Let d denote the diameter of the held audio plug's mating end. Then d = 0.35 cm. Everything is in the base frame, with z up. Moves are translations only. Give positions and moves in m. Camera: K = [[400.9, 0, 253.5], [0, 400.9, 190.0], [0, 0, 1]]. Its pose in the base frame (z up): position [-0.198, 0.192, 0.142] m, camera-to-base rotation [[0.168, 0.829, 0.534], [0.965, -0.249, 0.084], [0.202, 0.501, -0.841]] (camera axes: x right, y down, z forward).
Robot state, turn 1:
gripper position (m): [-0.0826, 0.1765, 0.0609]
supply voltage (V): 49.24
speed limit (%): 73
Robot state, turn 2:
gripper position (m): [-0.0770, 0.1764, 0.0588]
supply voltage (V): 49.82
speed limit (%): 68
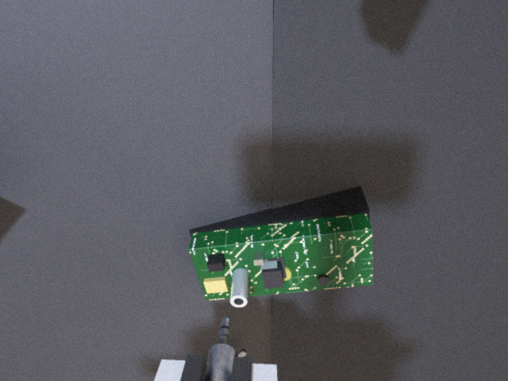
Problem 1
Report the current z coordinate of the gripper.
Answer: 0.0588 m
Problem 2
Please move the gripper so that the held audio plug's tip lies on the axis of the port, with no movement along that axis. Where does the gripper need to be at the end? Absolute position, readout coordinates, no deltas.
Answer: [-0.0779, 0.1811, 0.0599]
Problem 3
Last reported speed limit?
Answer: 68%
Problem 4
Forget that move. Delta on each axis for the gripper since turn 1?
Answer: [0.0056, -0.0001, -0.0021]
